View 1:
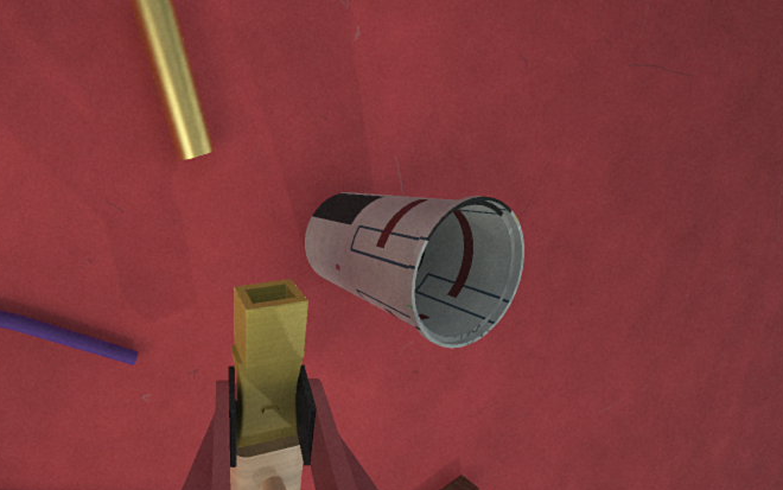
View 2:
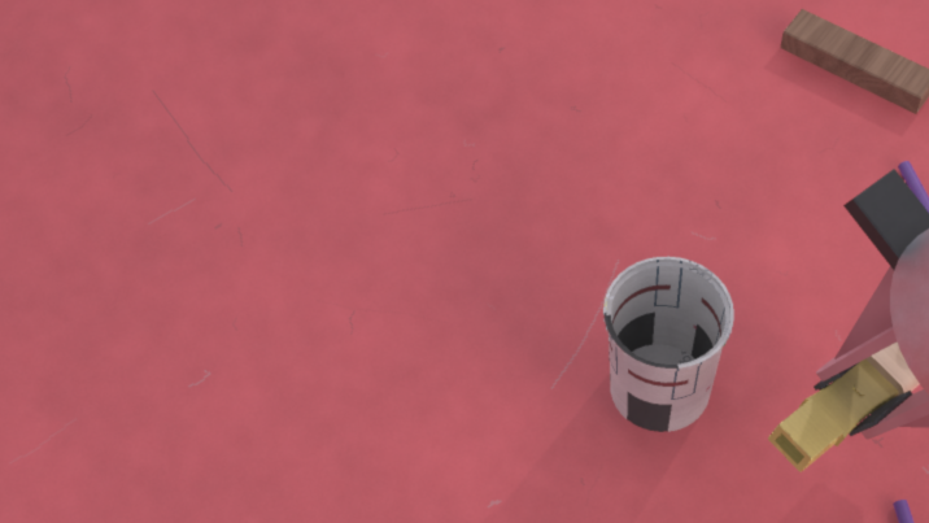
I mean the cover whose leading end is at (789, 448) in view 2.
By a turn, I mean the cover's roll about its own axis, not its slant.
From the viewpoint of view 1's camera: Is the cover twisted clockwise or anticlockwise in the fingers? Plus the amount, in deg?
13° anticlockwise

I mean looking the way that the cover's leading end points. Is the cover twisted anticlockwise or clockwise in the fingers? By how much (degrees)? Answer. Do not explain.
13° clockwise

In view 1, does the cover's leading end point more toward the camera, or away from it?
toward

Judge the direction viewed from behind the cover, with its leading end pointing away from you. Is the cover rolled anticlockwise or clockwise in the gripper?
clockwise

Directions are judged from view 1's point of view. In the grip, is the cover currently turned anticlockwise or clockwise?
anticlockwise
